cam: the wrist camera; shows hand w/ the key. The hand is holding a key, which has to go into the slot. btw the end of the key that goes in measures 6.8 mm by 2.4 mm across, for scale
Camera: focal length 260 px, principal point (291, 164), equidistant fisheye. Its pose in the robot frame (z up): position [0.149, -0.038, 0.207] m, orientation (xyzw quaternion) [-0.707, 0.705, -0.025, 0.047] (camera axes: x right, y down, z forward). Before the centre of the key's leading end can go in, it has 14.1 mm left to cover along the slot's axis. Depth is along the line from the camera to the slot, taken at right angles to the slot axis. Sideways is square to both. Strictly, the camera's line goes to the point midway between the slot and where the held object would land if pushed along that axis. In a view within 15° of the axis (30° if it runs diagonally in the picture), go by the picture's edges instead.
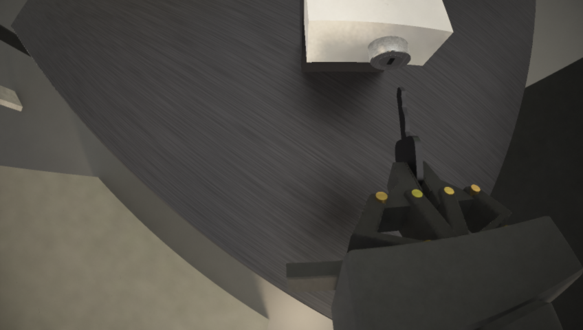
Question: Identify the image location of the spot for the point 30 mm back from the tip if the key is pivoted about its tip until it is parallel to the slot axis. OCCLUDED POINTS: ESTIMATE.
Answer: (407, 146)

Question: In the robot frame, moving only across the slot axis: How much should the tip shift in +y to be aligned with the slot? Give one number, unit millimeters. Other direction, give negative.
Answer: +3.6

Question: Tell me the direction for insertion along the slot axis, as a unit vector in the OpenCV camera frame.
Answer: [-0.03, -0.99, 0.10]

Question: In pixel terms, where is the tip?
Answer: (400, 87)

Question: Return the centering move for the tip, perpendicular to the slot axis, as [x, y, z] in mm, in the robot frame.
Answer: [-0.1, 3.6, 1.6]

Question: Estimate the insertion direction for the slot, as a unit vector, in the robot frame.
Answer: [1.00, 0.03, 0.00]

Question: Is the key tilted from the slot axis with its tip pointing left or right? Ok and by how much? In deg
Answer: Right, 1 degree

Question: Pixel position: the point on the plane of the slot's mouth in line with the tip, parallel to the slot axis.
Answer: (396, 63)

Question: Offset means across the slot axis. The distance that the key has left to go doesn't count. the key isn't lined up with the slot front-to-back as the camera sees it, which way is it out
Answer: back, away from the camera

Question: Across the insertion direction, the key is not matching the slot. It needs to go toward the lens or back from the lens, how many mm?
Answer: Toward the lens, 2.9 mm.

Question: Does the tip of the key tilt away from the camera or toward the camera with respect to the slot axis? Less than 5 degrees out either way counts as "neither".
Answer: neither

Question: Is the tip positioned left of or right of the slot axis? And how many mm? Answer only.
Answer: Right, 2.6 mm

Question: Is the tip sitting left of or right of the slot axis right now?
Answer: Right

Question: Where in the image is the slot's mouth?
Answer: (390, 61)

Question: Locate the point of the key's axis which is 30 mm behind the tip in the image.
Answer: (407, 146)

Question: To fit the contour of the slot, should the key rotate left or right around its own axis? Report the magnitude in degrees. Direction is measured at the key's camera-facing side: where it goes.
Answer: Can't tell exactly from this view: probably between 26 degrees left and 10 degrees right. I'd look again from closer, or from another side.
